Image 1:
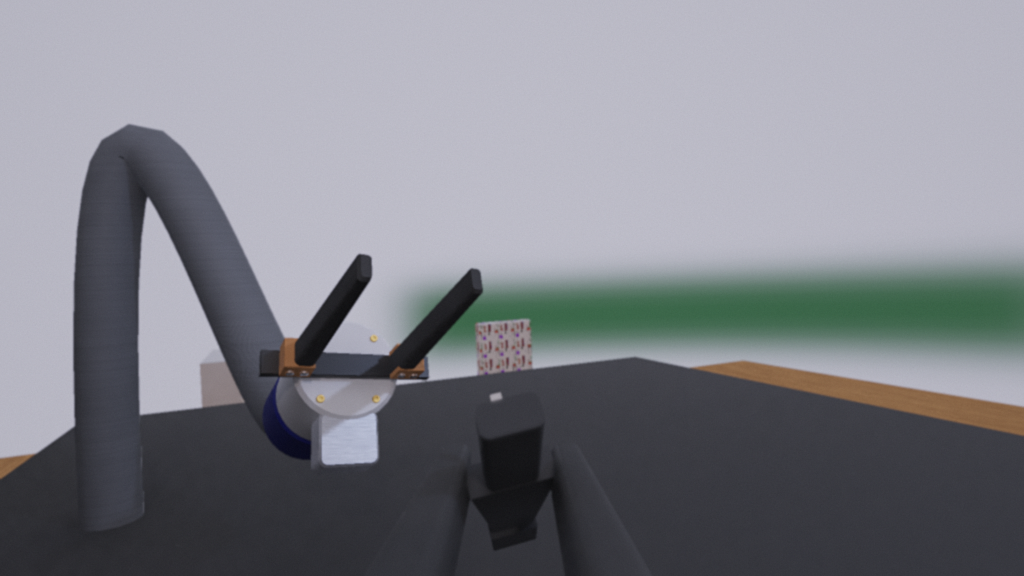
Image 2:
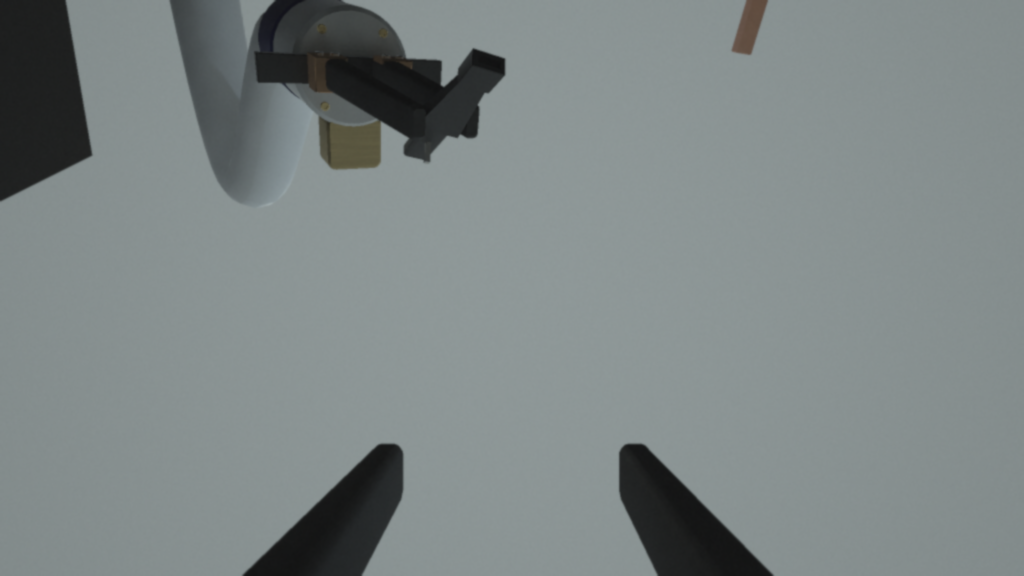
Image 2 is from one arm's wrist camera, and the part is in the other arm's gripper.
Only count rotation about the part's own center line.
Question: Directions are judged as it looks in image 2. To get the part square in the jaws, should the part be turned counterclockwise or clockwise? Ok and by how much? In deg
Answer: 15.0° counterclockwise

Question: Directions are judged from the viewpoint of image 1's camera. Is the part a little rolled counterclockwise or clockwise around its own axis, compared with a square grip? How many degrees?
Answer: 15.0° counterclockwise
